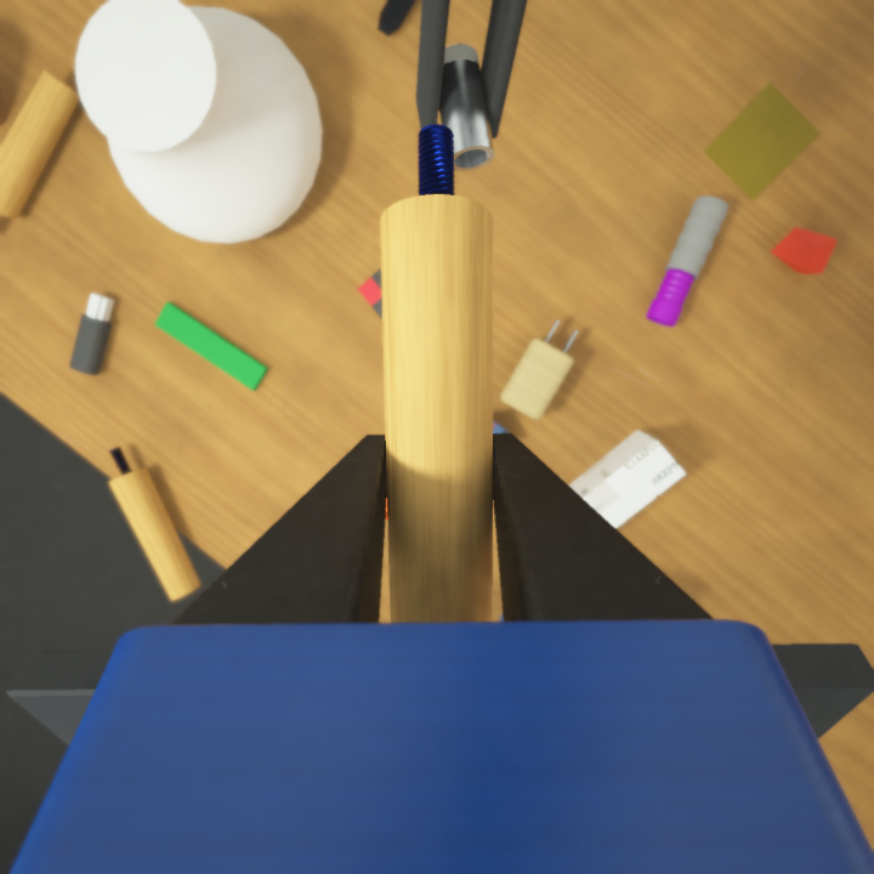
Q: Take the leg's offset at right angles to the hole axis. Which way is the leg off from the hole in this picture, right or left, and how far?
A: Left, 7.1 mm
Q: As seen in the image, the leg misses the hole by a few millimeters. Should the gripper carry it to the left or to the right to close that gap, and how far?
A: To the right, 7.1 mm
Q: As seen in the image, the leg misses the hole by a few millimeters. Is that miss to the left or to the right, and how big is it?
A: To the left, 7.1 mm
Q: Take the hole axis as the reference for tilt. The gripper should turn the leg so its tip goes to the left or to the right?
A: So the tip goes to the left.
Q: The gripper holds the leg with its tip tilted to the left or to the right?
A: The tip is tilted to the right.
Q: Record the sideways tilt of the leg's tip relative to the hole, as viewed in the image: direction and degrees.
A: Right, 9°
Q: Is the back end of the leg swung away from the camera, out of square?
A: No
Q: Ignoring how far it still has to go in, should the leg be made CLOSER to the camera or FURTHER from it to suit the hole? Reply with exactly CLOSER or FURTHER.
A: FURTHER
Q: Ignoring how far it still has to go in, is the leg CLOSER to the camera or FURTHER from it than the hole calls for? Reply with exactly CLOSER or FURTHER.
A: CLOSER
